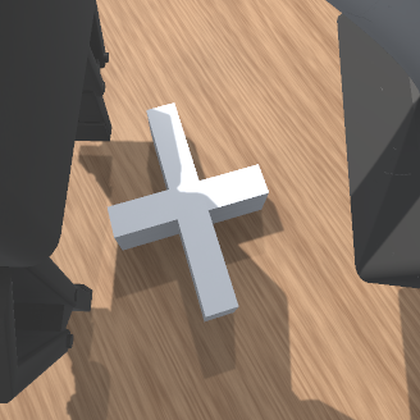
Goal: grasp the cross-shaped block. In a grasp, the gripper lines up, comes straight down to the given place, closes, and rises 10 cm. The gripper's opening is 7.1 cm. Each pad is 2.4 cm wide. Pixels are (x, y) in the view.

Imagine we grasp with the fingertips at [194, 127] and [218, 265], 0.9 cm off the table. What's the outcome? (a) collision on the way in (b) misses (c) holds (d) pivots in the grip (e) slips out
a
